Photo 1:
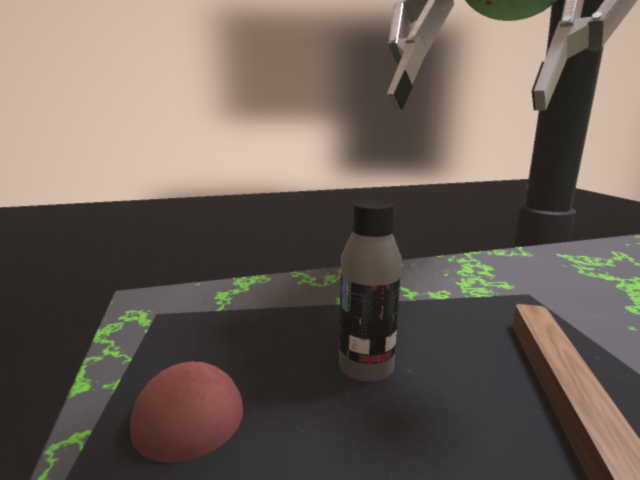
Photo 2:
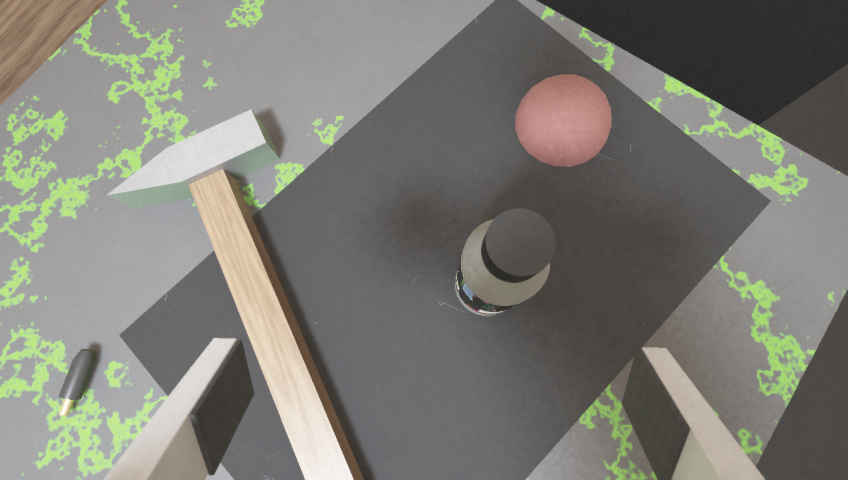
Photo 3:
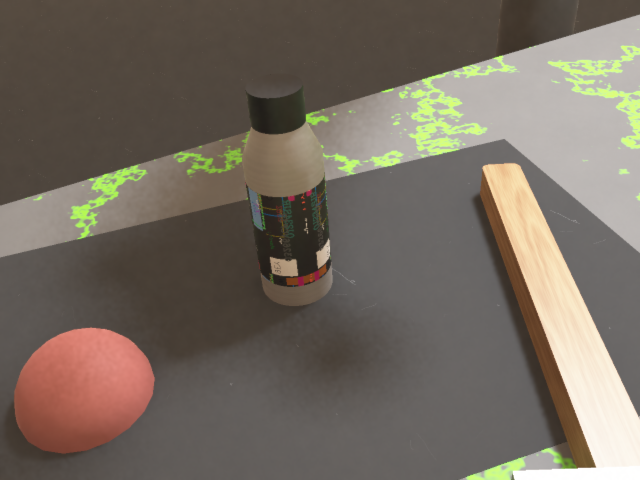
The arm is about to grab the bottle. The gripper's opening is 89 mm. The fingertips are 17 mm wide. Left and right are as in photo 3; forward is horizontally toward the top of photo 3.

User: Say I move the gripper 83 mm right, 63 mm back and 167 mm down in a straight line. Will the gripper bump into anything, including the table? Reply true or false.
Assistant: false
